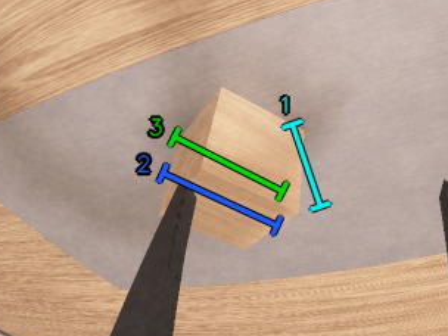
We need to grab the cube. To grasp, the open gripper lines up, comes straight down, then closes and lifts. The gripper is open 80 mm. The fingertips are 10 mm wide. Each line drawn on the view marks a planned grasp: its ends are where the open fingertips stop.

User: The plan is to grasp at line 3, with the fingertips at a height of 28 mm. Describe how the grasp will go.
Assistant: It's held firmly, and lifts cleanly.
